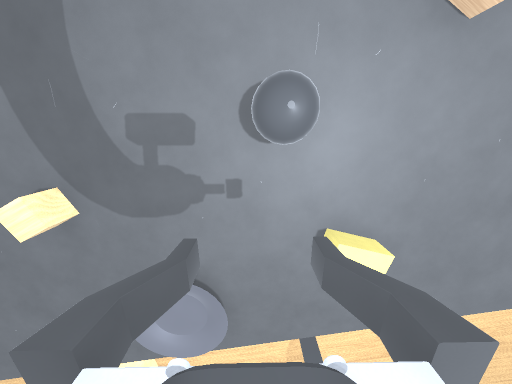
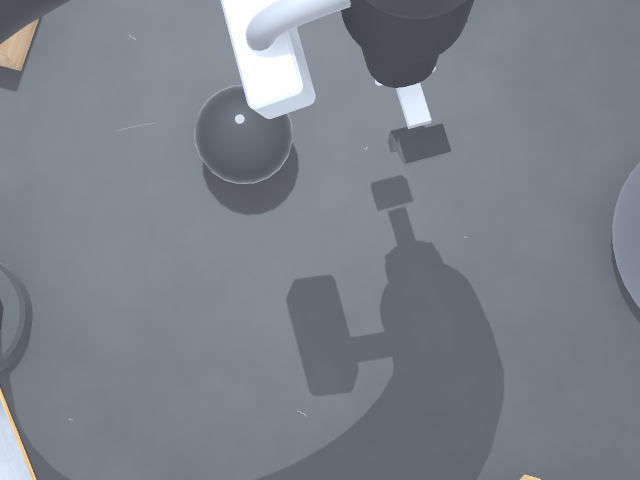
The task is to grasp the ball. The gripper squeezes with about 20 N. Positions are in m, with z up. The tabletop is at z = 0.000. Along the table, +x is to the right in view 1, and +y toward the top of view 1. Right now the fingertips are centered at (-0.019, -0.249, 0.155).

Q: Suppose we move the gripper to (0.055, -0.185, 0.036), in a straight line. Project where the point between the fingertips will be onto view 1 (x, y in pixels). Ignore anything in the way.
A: (323, 134)

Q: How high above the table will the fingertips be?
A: 0.036 m

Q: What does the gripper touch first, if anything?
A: The ball
